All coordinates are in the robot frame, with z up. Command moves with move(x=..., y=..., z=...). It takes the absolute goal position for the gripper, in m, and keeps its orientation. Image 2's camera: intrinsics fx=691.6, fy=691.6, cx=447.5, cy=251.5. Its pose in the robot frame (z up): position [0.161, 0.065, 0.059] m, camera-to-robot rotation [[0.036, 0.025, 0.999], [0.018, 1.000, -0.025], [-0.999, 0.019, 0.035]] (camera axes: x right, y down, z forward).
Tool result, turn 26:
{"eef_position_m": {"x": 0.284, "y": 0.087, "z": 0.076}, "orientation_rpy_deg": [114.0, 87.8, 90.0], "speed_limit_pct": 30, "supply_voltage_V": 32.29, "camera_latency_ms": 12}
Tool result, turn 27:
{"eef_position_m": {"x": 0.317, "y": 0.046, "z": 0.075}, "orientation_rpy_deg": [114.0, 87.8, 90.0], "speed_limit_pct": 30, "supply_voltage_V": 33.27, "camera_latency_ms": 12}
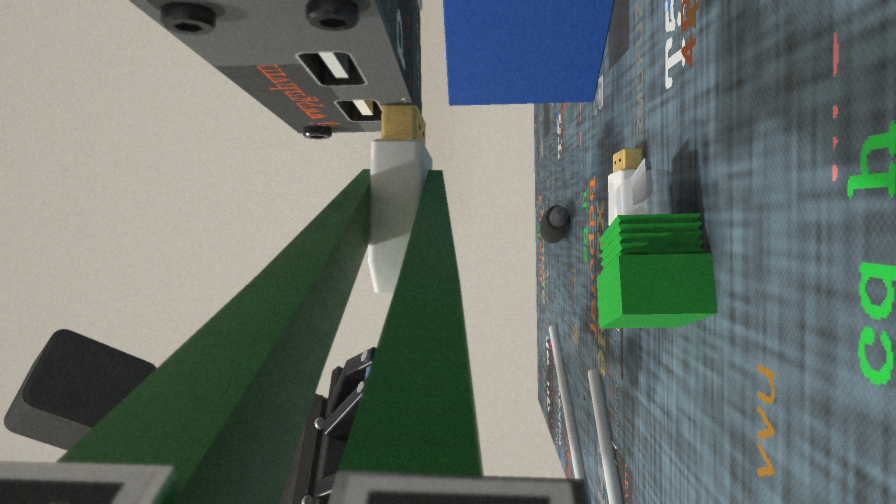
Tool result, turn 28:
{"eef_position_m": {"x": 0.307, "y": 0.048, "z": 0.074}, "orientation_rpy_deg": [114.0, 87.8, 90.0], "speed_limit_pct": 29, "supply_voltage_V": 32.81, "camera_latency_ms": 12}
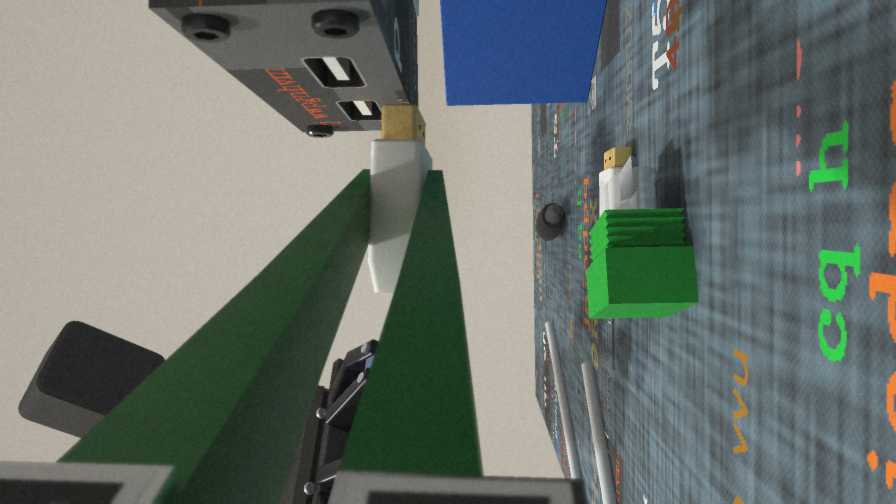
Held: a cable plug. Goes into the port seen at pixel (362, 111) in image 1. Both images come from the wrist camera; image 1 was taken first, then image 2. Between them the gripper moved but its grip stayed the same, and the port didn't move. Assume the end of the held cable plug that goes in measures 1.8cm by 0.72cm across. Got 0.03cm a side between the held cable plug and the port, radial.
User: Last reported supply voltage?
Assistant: 32.81 V
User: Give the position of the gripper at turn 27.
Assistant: {"x": 0.317, "y": 0.046, "z": 0.075}
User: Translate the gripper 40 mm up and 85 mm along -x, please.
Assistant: move(x=0.222, y=0.048, z=0.114)
